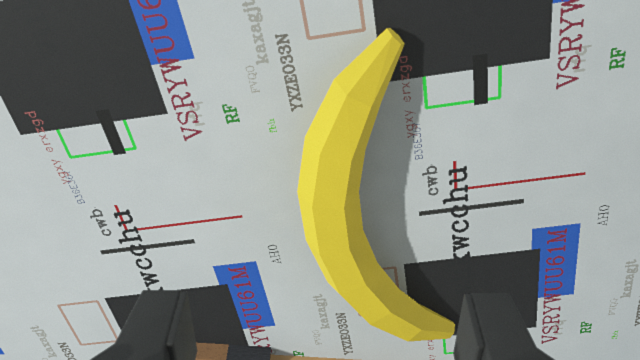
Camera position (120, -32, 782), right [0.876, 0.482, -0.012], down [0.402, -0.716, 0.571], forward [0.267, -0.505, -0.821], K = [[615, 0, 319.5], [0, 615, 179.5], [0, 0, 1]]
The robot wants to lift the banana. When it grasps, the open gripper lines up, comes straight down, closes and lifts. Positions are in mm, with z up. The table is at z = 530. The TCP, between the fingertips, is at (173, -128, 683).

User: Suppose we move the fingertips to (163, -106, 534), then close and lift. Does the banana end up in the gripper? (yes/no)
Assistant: no
